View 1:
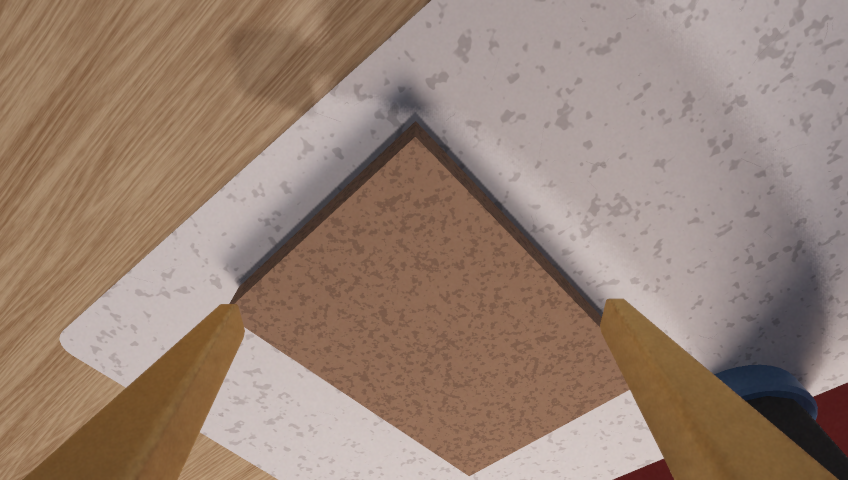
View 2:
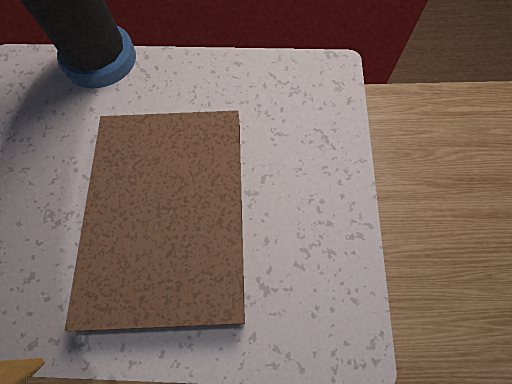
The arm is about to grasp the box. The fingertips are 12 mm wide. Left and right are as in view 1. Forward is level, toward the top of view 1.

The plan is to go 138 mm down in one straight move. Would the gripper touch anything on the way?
Yes
